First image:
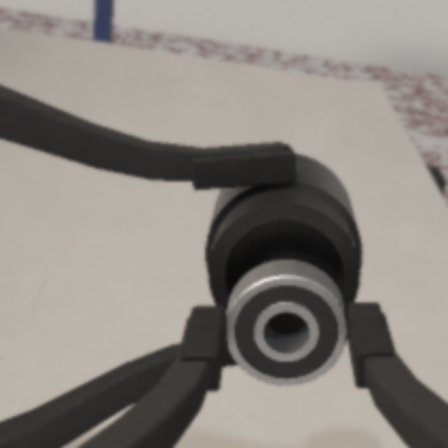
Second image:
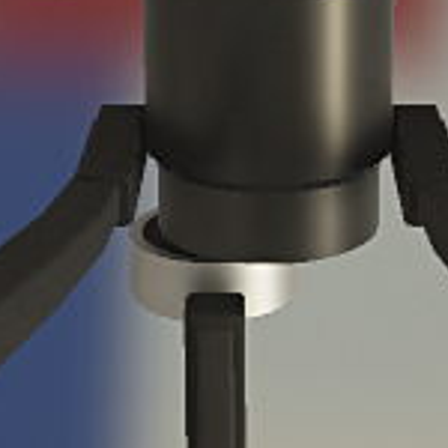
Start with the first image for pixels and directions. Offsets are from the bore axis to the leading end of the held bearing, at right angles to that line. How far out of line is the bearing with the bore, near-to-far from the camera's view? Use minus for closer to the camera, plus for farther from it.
+7.7 mm
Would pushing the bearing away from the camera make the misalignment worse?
Yes
